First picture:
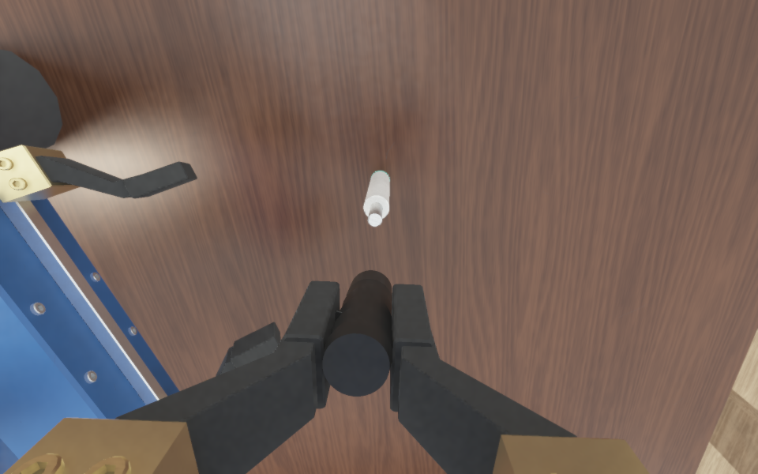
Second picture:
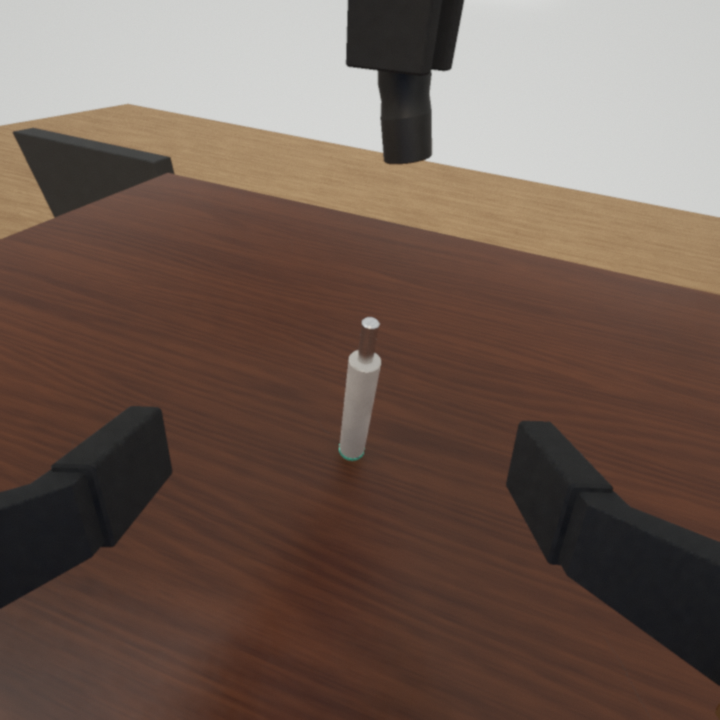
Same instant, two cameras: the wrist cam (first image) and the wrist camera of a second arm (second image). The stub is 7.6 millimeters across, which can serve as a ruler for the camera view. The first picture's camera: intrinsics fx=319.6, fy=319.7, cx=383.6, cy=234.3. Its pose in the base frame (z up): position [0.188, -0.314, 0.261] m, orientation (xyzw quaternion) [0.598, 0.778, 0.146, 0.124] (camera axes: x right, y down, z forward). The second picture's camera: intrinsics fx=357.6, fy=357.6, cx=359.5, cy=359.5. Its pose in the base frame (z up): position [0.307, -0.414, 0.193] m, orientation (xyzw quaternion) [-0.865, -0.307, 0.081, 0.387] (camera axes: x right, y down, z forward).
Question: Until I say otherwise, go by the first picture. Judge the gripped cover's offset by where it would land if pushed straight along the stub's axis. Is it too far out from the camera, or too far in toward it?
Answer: Too far out from the camera, 3.3 mm.

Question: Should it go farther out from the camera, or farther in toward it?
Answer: Farther in toward the camera, 3.3 mm.

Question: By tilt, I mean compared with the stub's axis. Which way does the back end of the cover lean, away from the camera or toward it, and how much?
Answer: Toward the camera, 14 degrees.

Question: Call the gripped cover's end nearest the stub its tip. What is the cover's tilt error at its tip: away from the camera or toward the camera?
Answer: The tip is off by 14° away from the camera.

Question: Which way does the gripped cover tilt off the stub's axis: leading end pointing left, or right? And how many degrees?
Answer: Right, 2°

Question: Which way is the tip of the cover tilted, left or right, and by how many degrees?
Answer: Right, 2 degrees

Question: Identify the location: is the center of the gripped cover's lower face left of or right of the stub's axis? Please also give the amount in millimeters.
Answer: Right, 2.0 mm
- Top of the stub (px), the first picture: [374, 220]
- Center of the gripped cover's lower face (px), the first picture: [371, 290]
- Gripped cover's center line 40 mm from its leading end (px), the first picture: [360, 345]
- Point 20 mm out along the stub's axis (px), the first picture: [372, 234]
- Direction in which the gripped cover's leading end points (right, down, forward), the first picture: [0.02, -0.14, 0.99]
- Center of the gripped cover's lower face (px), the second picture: [407, 158]
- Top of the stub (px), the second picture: [370, 321]
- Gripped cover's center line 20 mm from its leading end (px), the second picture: [404, 76]
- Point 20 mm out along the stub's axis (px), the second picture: [376, 281]
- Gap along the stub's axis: 63.4 mm
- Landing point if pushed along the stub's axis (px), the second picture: [379, 322]
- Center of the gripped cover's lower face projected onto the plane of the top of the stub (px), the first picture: [377, 227]
